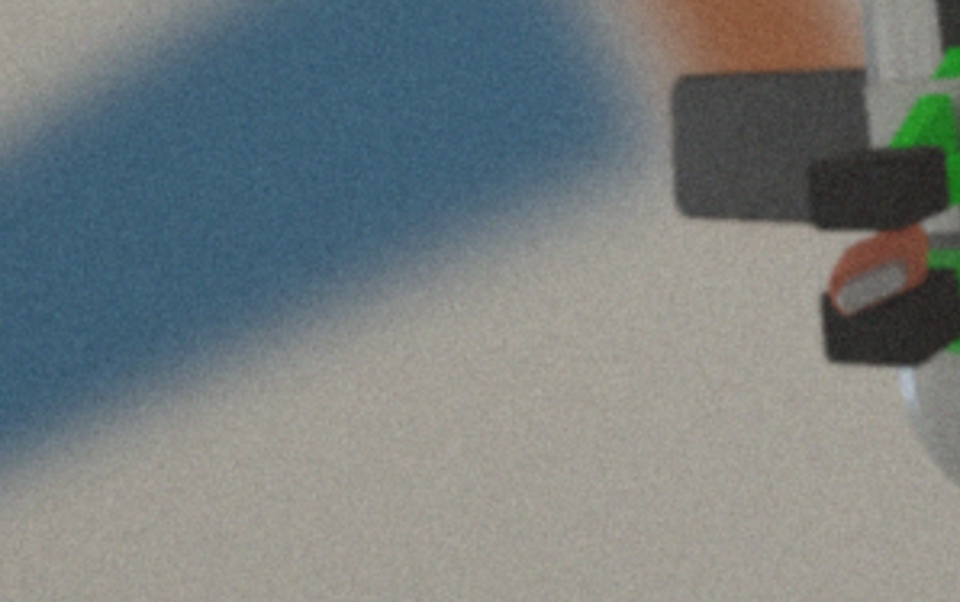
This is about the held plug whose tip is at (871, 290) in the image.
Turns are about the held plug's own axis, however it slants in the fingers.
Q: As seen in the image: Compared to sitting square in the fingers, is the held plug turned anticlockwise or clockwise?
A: anticlockwise
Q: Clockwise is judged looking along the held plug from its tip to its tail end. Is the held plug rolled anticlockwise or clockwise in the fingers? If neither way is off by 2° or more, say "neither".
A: anticlockwise
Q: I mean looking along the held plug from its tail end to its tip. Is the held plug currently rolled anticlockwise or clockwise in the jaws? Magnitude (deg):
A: clockwise, 19.6°
